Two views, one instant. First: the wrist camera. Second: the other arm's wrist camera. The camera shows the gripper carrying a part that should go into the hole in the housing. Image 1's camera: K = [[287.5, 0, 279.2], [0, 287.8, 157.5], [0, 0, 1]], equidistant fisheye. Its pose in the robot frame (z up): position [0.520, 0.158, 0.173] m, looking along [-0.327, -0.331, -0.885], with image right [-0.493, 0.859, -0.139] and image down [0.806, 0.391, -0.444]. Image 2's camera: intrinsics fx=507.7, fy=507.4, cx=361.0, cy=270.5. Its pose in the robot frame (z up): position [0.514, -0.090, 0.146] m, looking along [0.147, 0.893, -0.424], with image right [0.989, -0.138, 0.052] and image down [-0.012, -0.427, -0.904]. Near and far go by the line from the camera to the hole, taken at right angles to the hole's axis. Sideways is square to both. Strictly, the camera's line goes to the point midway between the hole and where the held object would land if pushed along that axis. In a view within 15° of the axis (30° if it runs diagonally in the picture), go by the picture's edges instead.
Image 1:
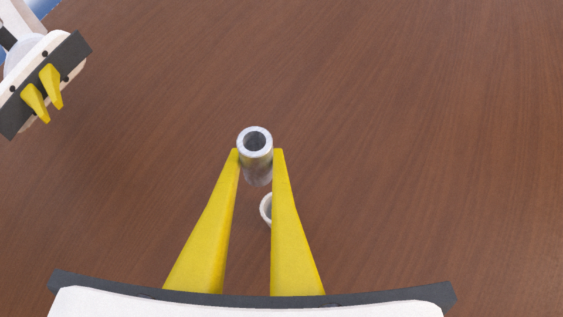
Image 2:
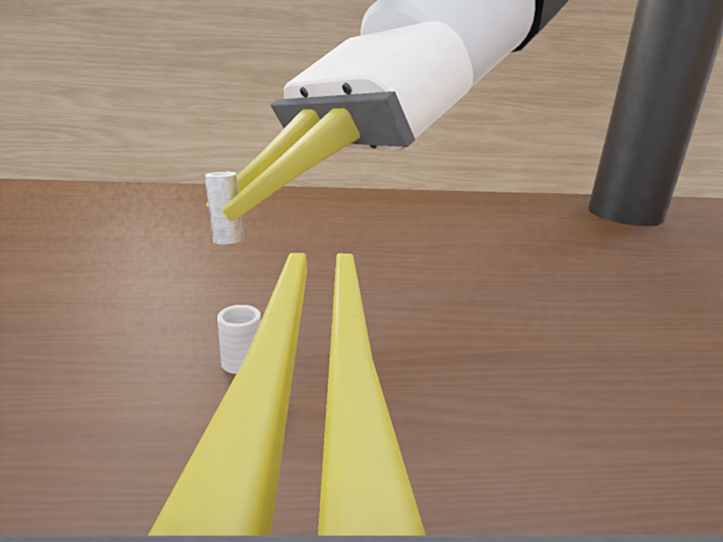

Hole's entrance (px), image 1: [276, 207]
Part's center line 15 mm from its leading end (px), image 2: [224, 204]
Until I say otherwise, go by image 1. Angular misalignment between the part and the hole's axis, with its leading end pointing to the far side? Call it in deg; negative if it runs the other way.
4
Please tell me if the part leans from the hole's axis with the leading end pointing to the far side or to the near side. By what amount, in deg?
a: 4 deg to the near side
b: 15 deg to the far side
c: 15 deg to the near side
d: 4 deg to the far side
d
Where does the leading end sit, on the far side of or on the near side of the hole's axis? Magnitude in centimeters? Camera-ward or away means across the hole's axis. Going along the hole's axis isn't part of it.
0.4 cm to the far side
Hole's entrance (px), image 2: [239, 314]
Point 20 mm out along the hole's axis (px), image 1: [270, 195]
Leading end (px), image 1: [258, 173]
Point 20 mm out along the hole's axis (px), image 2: [236, 275]
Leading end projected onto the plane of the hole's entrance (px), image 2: [233, 318]
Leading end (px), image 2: [228, 240]
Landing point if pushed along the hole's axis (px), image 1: [273, 201]
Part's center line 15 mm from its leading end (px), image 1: [256, 157]
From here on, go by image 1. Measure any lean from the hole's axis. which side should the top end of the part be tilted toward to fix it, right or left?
left
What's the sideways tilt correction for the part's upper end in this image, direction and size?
Left, 8°
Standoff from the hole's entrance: 3.8 cm
